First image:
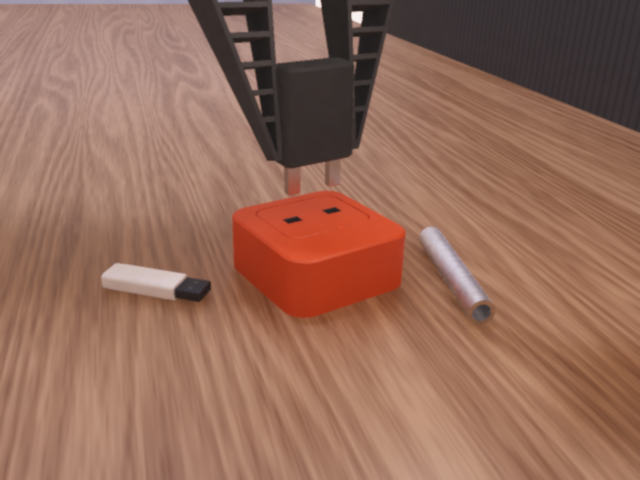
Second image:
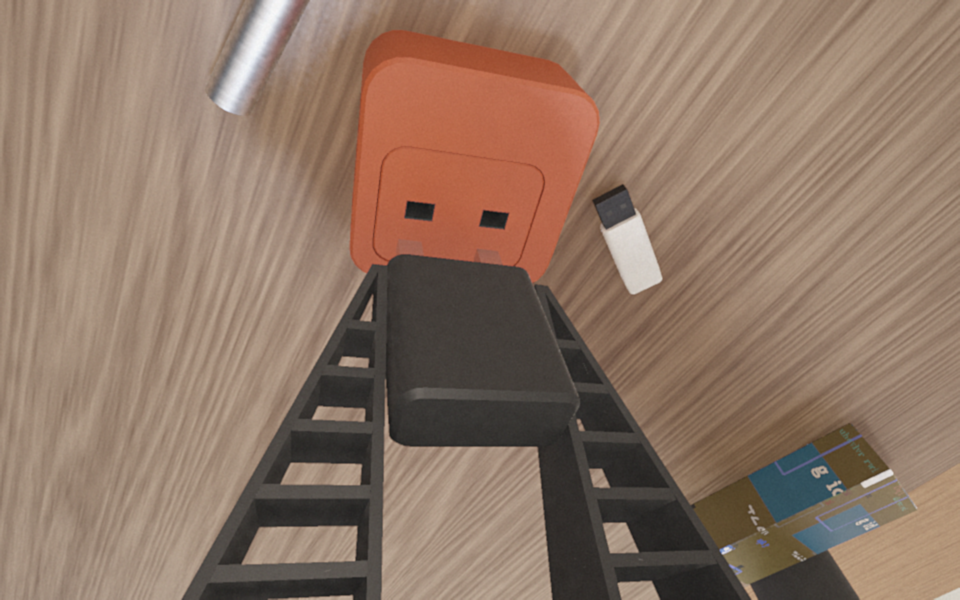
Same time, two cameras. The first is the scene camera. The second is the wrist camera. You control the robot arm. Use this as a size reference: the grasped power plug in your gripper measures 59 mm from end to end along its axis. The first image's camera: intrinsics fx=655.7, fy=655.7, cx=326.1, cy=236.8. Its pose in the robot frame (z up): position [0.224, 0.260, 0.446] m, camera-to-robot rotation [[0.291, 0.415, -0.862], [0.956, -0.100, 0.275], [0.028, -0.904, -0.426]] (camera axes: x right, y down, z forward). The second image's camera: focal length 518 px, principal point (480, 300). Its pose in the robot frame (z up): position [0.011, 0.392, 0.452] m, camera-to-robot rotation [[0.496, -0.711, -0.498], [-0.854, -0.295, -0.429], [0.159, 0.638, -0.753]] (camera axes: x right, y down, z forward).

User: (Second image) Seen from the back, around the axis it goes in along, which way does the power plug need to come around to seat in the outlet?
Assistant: Counterclockwise
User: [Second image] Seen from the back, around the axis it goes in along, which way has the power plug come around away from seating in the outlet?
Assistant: Clockwise
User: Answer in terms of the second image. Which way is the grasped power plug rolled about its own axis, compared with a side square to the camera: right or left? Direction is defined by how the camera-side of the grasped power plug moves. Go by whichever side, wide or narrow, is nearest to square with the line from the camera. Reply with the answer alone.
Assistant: Right
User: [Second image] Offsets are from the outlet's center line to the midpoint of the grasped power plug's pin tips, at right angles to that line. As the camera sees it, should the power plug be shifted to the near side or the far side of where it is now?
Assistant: the near side
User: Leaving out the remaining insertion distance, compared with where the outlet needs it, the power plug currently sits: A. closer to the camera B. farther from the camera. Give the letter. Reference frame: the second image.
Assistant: B
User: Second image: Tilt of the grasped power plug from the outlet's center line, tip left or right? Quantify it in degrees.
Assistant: 1° left
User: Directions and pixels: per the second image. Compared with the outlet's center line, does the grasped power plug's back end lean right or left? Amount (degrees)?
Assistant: 1° right
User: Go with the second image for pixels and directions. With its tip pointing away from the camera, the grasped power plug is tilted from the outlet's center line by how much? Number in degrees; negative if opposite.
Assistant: -1
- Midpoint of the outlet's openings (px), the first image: (312, 215)
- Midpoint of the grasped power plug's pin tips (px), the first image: (312, 189)
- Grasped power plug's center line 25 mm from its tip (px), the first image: (312, 138)
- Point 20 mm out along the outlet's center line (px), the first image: (313, 175)
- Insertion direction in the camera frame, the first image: [-0.03, 0.90, 0.43]
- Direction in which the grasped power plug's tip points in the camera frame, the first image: [-0.01, 0.90, 0.43]
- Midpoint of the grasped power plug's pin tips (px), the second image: (447, 250)
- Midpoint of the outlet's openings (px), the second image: (457, 215)
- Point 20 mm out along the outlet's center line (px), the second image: (467, 255)
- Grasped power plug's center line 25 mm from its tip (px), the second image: (461, 309)
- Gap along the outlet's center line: 10.8 mm
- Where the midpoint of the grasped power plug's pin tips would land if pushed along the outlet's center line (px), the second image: (443, 229)
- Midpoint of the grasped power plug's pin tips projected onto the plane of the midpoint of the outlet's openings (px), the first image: (312, 210)
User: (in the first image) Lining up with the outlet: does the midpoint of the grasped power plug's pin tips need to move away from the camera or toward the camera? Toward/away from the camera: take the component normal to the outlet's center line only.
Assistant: Toward
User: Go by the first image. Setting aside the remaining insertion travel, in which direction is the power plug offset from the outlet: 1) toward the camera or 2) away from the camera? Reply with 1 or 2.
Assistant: 2
